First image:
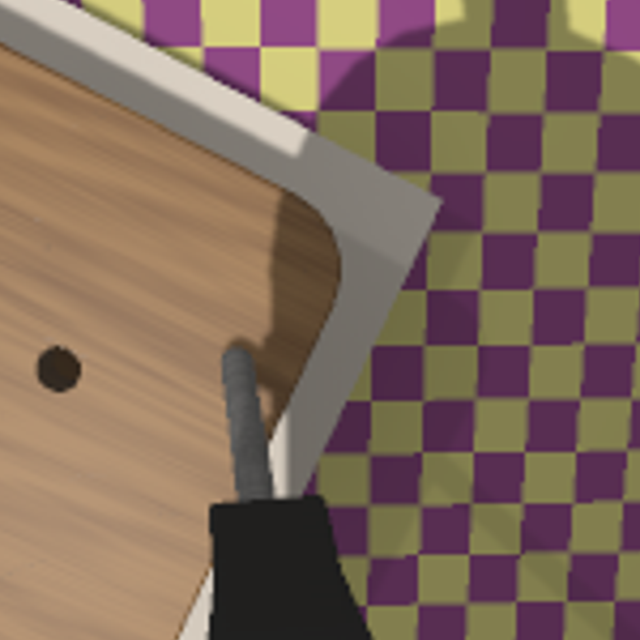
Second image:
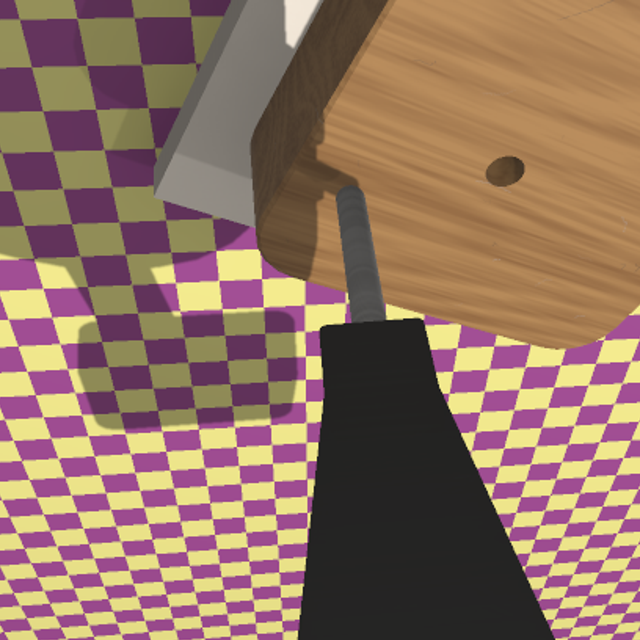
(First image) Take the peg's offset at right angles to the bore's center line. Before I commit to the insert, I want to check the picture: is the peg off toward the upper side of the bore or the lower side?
It's off toward the upper side in the picture.
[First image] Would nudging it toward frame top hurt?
Yes
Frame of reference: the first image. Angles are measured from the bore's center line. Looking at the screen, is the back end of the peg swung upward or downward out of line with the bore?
downward
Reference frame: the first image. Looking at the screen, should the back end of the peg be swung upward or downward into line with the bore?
upward
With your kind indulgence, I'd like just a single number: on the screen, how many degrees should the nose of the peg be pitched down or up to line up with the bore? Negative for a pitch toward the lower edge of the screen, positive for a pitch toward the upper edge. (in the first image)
-19°
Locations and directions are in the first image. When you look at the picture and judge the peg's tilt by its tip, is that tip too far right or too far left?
The tip is too far left.
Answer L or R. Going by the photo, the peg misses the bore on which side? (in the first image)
R
